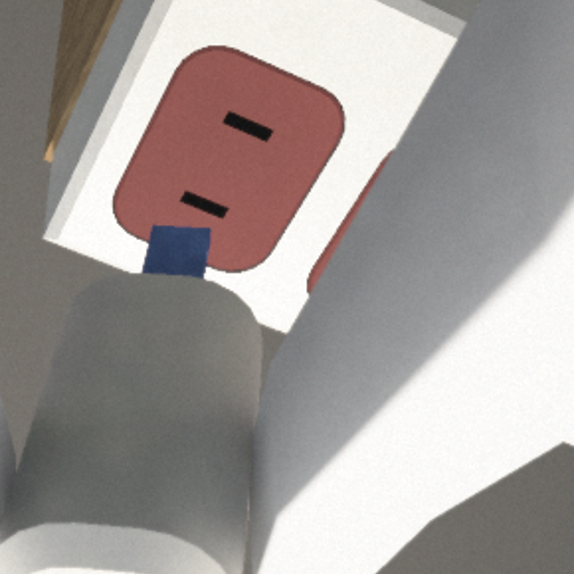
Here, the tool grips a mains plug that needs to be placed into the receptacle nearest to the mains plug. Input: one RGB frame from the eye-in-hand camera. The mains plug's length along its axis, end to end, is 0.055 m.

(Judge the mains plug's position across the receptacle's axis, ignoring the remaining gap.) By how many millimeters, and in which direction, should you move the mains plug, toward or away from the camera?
5.6 mm away from the camera
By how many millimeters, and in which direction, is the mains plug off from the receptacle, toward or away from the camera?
5.6 mm toward the camera
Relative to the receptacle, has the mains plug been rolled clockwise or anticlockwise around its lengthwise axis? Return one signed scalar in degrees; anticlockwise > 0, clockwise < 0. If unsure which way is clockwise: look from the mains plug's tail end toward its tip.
25
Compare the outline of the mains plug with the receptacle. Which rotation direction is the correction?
Clockwise
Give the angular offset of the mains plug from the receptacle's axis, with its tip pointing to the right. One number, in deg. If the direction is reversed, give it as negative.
7
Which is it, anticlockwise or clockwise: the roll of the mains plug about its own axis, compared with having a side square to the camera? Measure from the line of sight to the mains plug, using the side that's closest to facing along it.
Anticlockwise
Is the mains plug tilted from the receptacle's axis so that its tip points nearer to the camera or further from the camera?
Further
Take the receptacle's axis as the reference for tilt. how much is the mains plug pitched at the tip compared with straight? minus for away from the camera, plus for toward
-2°
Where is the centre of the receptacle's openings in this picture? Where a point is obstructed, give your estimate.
x=225, y=166
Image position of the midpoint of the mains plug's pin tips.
x=181, y=281
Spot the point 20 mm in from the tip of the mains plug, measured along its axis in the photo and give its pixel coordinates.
x=159, y=389
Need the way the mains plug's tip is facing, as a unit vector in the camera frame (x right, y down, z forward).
[0.15, -0.65, 0.75]
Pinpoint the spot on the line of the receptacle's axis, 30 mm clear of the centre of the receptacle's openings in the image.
x=237, y=291
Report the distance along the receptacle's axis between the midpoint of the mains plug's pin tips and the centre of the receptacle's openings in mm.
35.6 mm
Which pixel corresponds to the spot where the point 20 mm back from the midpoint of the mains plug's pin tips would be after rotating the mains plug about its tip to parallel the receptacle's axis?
x=185, y=393
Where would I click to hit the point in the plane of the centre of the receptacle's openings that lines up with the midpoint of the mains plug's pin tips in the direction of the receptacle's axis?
x=175, y=132
